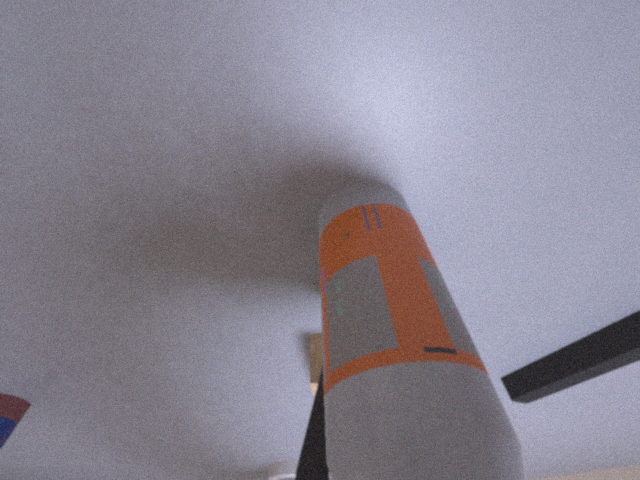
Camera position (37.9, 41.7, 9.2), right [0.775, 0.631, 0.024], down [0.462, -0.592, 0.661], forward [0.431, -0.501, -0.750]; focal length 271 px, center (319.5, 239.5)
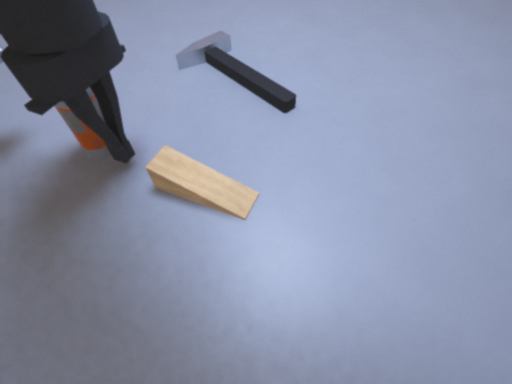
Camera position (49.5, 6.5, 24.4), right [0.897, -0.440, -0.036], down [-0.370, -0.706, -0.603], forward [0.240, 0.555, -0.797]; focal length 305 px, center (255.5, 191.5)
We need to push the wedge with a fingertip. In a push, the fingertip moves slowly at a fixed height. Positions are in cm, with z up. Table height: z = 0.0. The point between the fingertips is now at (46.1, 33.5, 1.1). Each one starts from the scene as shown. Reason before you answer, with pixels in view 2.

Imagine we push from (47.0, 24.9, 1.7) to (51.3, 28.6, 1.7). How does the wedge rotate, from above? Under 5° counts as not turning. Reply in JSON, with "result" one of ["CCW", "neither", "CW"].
Center of mass: (192, 180)
Path: (151, 209) to (184, 166)
Looking along the push, its line passes 1.3 cm left of the center of mass.
Pushing on the left turns it clockwise.
Answer: {"result": "CW"}

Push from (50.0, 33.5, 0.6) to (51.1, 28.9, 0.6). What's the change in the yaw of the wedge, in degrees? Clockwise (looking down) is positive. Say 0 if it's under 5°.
Center of mass: (192, 180)
Path: (161, 148) to (182, 172)
The line of the push goes through the center of mass.
That leaves almost no lever to turn it.
Answer: 0
